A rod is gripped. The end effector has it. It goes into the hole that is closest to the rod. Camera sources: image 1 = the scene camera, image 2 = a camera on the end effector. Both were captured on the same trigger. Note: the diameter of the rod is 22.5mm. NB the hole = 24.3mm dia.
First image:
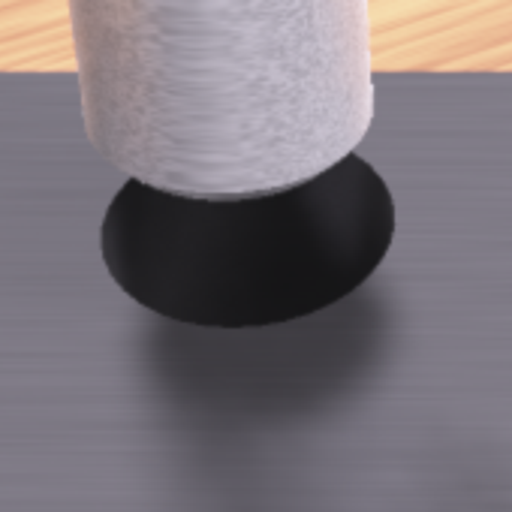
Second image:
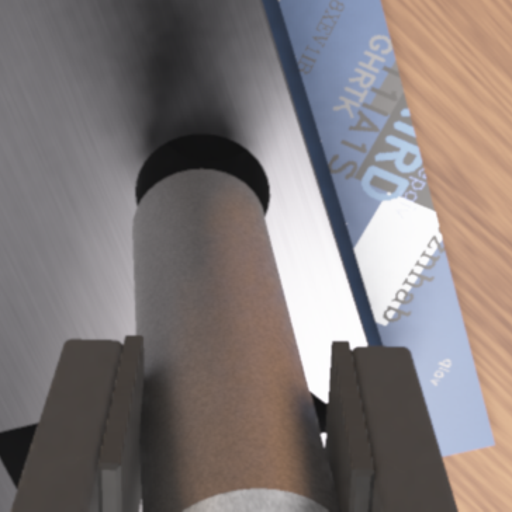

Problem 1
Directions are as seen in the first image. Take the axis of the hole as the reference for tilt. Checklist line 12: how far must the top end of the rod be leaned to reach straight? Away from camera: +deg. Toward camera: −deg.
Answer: -6°
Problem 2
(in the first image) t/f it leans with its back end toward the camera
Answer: false
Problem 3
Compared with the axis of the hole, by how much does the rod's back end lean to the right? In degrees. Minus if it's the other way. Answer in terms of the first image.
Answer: +3
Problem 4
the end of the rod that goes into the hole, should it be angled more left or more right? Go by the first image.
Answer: right
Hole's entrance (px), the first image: [248, 225]
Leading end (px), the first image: [230, 132]
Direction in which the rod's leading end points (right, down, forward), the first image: [-0.01, 0.69, 0.72]
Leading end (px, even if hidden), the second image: [198, 222]
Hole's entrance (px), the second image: [202, 194]
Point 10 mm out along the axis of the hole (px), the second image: [200, 222]
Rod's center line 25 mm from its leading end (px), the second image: [210, 305]
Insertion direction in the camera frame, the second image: [0.02, -0.46, 0.89]
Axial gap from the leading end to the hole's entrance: 10 mm
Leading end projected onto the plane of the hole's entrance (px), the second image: [200, 195]
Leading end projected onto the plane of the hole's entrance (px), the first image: [246, 228]
